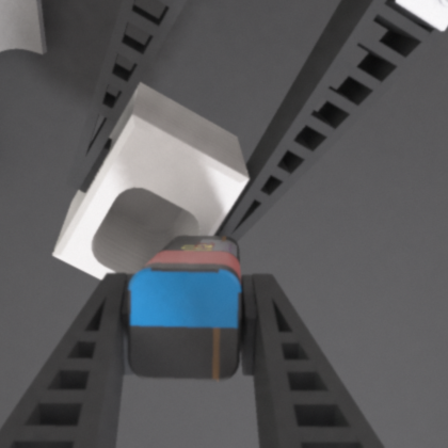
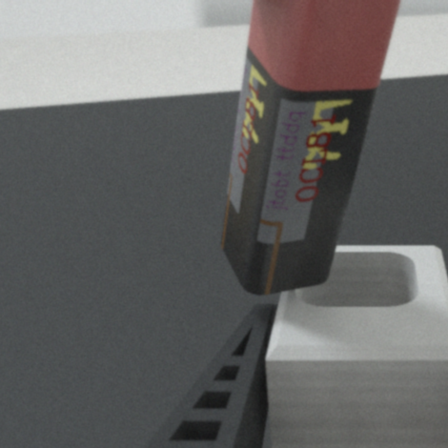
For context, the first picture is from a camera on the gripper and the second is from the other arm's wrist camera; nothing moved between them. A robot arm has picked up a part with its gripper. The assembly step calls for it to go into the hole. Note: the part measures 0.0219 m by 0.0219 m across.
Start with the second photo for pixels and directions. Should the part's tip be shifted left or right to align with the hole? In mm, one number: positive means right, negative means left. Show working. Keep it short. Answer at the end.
Tip at (274, 260), hole at (357, 277)
Gap along the axis ≈ 5.0 mm
Pushed straight in, it lands at (275, 279)
Its miss has a component of 82.0 px left
Scale that way ≈ 4.13 px/mm
Offset = 82.0 / 4.13 = 19.9 mm
Answer: +19.9
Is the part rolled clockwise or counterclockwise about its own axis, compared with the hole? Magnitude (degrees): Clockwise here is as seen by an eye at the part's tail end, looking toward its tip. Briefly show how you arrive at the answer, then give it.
Across its tip, its midline runs from (233, 267) to (313, 254)
Matched to the hole, that would run from (231, 252) to (316, 269)
So it's rolled about 30° counterclockwise
Answer: Counterclockwise, 30 deg
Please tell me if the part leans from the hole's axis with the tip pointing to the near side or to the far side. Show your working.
If it were straight, the part would be seen about 64° from end-on
It's seen about 49° from end-on
Its tail end leans 64 - 49 = 15° to the near side, so its tip points to the far side
Answer: Far side
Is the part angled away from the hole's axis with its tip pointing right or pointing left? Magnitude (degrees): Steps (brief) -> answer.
Tip at (274, 260)
50 mm back along its center line: (311, 70)
If it were straight, that would be at (261, 47)
The difference has a component of 50.6 px right
At about 4.94 px/mm, that's 50.6 / 4.94 = 10.2 mm
Its tail end leans asin(10.2 / 50) = 12° that way, so its tip points left
Answer: Left, 12 deg
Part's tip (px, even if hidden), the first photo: (203, 271)
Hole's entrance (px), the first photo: (145, 239)
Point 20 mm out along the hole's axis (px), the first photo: (143, 266)
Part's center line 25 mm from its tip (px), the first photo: (199, 281)
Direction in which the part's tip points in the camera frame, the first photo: [0.04, -0.02, 1.00]
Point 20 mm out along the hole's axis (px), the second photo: (357, 200)
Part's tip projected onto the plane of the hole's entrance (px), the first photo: (203, 264)
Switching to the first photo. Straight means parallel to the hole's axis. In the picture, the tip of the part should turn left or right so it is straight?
left
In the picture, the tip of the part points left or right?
right
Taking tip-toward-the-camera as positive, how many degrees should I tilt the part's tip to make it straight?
18 degrees
